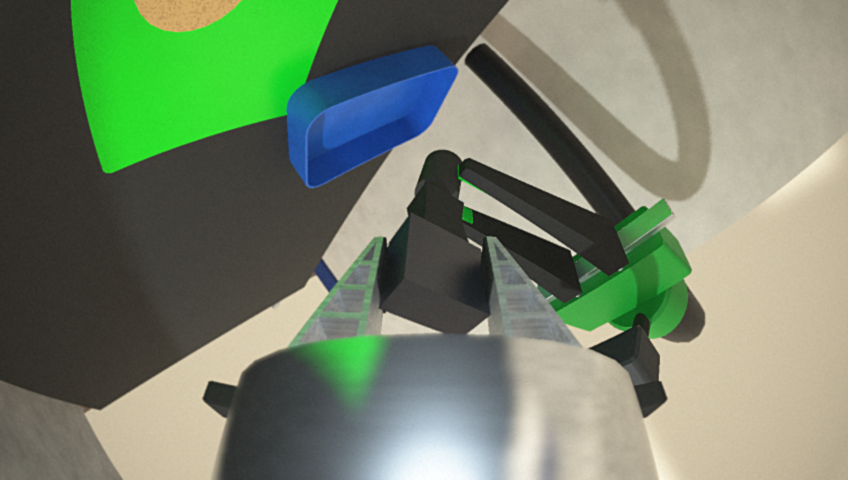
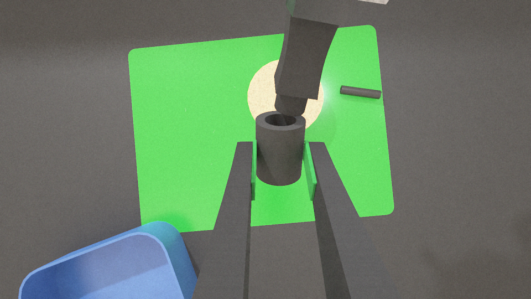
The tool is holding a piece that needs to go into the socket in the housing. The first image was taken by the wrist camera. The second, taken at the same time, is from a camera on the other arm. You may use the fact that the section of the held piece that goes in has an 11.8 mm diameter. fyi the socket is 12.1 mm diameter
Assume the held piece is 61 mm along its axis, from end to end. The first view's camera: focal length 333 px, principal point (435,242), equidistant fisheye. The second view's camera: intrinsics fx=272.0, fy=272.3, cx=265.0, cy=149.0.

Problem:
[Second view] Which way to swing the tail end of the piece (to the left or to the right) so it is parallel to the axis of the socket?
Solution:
Left
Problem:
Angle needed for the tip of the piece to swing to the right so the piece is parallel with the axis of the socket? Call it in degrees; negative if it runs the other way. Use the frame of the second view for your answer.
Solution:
+9
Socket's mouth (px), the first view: (436,196)
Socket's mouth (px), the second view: (280,119)
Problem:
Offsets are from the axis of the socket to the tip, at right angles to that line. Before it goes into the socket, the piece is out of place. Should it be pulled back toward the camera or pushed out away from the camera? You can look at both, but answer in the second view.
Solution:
Pulled back
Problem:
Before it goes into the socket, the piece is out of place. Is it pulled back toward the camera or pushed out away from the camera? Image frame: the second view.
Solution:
Pushed out
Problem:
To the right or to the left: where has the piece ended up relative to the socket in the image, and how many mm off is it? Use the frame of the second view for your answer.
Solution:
To the right, 3.1 mm
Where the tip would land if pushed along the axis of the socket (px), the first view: (436,188)
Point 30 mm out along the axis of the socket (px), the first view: (423,245)
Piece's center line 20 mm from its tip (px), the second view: (301,55)
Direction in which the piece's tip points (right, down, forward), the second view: [-0.16, 0.82, 0.55]
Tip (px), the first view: (435,193)
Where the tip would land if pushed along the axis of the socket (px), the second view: (288,117)
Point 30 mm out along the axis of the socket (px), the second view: (283,33)
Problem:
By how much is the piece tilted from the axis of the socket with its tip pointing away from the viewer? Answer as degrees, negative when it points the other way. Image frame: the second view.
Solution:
+4
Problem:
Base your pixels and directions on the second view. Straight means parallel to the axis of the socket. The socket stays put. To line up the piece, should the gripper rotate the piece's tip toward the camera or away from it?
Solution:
Rotate the tip 4° toward the camera.
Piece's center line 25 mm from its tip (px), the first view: (435,231)
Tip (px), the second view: (289,109)
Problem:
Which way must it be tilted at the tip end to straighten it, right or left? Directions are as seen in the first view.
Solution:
right
